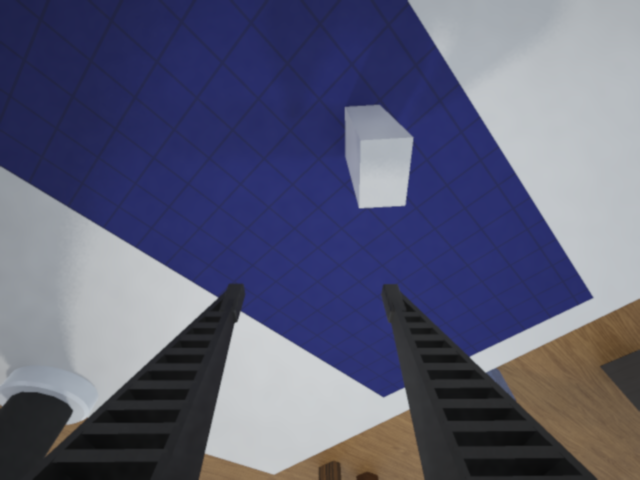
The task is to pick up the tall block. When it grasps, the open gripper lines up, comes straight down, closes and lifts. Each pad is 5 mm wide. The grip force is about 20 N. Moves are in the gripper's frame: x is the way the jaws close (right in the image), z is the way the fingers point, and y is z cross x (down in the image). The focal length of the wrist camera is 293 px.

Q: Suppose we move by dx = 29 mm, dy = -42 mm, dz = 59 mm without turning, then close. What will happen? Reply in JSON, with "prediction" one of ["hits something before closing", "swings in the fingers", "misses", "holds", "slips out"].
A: {"prediction": "holds"}

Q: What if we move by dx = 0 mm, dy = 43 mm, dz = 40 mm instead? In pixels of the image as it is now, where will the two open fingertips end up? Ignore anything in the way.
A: (265, 294) and (361, 294)

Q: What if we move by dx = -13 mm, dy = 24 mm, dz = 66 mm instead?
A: (249, 247) and (340, 248)

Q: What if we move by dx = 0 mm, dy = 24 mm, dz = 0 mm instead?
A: (250, 324) and (375, 324)
